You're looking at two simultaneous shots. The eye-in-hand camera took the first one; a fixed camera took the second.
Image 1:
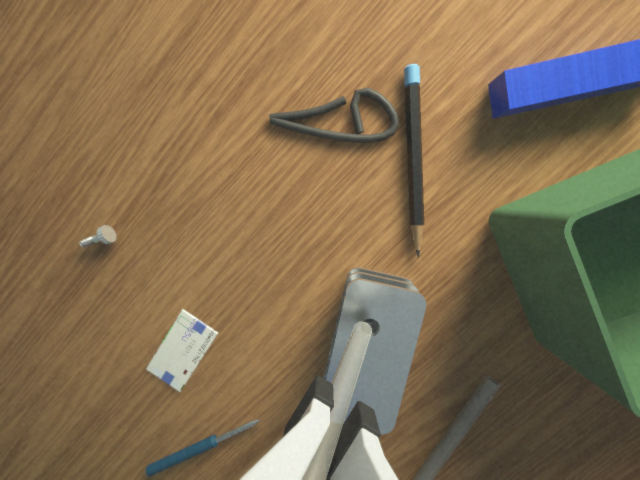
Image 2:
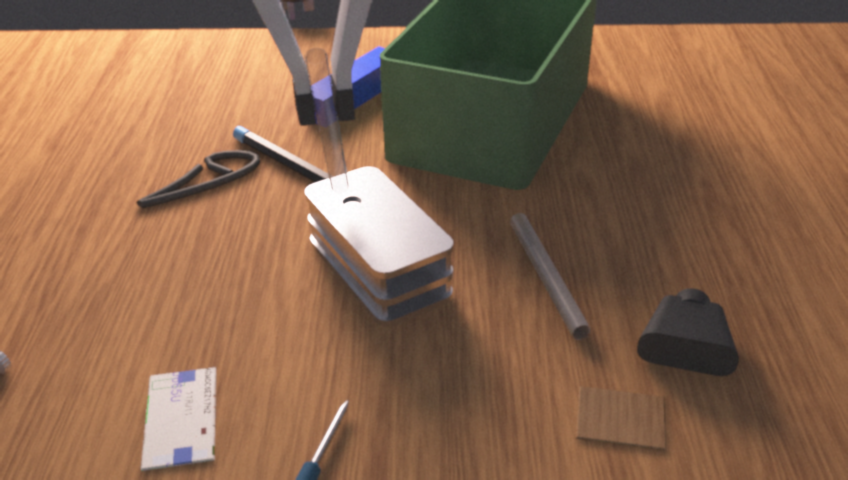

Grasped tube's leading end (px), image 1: (363,329)
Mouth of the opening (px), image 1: (370,327)
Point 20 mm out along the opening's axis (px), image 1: (373,344)
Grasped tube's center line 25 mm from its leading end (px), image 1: (350,363)
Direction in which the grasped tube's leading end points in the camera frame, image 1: [0.33, -0.36, 0.87]
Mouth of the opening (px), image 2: (351,201)
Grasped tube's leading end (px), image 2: (340,186)
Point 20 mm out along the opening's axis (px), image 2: (349,167)
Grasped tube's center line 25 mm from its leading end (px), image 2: (334,155)
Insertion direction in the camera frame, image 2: [0.01, 0.79, 0.62]
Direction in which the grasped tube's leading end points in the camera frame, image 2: [0.02, 0.52, 0.85]
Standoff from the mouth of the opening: 9.7 mm
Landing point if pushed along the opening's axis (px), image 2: (341,202)
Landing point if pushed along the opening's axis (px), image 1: (362,322)

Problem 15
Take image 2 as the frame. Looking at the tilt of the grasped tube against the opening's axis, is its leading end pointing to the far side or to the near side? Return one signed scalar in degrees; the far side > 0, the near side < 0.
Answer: 20

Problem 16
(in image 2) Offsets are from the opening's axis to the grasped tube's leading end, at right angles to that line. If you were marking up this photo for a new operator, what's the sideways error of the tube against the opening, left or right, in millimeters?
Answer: Left, 5.3 mm

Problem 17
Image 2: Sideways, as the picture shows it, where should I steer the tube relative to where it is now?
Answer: Further right

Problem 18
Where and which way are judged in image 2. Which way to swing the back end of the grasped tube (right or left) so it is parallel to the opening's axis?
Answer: Right

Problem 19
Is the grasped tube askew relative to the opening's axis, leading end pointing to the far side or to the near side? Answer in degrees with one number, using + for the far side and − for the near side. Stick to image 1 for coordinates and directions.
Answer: -12

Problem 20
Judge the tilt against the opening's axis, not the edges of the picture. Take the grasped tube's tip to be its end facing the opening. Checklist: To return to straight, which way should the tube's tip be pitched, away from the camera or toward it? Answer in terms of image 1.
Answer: The tip should be pitched 12° away from the camera.
